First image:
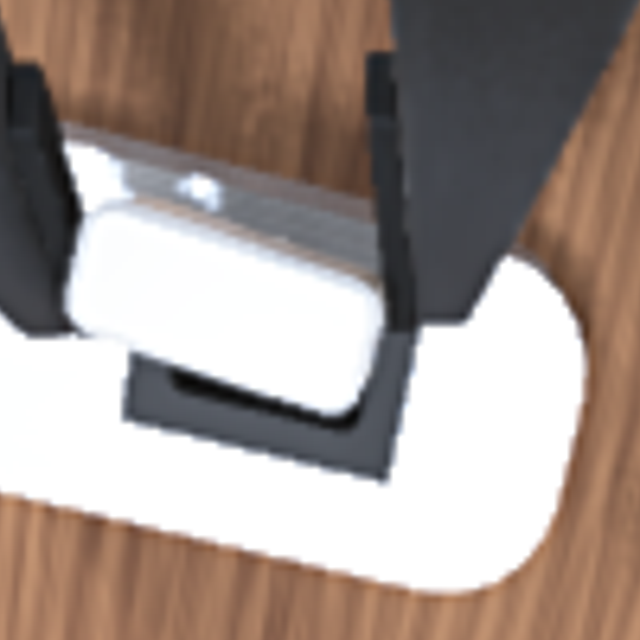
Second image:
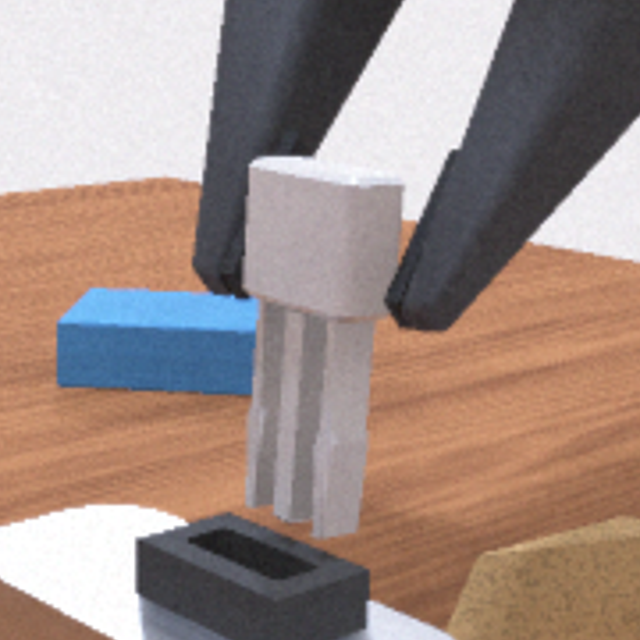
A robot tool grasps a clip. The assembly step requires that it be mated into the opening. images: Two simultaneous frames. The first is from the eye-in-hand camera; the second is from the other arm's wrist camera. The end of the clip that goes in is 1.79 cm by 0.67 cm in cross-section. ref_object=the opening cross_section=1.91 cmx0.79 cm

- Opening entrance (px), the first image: [268, 372]
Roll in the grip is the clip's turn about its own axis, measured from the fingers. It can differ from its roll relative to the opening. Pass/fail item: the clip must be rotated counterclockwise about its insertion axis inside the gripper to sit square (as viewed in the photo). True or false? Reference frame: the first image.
True
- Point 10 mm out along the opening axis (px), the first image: [257, 387]
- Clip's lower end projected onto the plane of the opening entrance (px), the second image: [299, 537]
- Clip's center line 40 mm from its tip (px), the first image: [232, 303]
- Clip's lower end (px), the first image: [279, 278]
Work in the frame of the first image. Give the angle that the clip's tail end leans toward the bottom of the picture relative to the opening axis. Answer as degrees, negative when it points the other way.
-2
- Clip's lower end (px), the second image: [300, 518]
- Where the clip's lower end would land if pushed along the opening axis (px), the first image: [282, 275]
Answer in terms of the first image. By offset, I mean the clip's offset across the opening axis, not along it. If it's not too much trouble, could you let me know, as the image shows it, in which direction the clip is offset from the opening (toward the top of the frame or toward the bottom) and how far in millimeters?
Toward the top of the frame, 9.0 mm
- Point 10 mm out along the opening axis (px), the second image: [252, 481]
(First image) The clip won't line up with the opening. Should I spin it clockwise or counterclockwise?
Spin it 4° counterclockwise.
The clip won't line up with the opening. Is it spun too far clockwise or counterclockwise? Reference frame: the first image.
It's spun 4° too far clockwise.
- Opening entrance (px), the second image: [250, 553]
